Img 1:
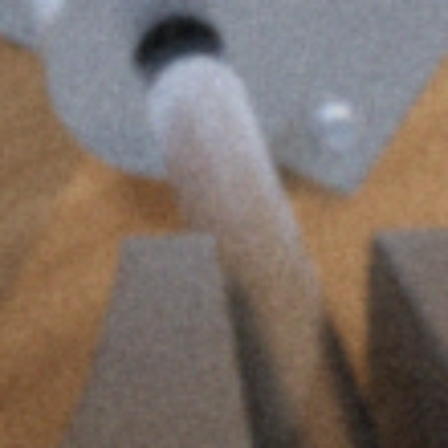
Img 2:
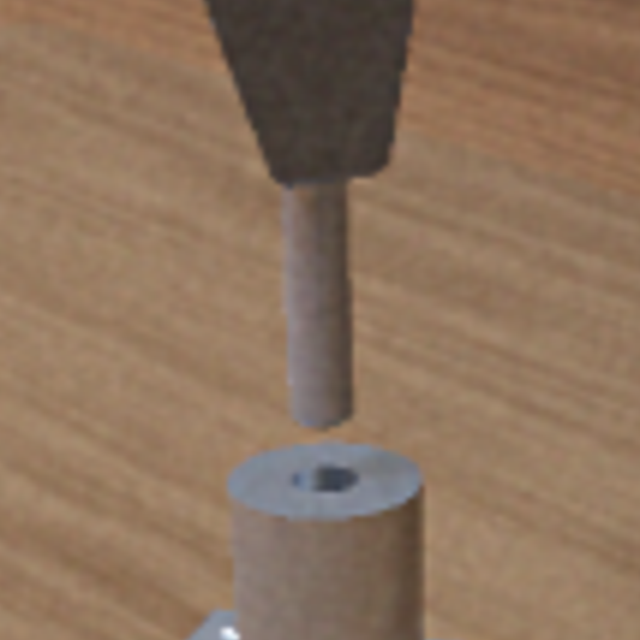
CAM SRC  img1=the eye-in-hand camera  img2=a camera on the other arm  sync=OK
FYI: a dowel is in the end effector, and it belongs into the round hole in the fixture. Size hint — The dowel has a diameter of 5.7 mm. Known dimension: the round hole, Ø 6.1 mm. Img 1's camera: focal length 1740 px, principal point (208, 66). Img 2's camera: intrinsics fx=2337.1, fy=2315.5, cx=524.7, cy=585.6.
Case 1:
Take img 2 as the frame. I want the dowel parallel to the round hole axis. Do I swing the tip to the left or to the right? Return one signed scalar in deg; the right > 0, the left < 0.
0
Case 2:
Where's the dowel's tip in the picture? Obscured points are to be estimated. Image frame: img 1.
(194, 96)
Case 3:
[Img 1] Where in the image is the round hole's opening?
(180, 58)
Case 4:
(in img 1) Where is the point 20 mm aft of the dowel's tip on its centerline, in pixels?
(253, 267)
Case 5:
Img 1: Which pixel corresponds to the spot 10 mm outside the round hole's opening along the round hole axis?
(204, 128)
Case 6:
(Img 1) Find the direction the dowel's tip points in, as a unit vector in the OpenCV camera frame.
[-0.15, -0.41, 0.90]
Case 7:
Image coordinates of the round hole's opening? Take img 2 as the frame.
(325, 479)
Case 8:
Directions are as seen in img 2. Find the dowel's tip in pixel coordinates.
(322, 418)
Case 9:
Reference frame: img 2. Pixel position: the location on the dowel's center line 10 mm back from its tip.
(318, 309)
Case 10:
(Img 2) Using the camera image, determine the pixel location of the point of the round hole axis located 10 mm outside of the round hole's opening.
(321, 373)
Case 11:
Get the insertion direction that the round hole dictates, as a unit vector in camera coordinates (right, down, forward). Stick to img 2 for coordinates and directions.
[-0.01, 0.90, 0.44]
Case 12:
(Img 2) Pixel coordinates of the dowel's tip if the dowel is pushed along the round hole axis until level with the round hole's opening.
(324, 479)
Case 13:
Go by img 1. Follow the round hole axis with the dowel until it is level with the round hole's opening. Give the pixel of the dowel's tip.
(181, 57)
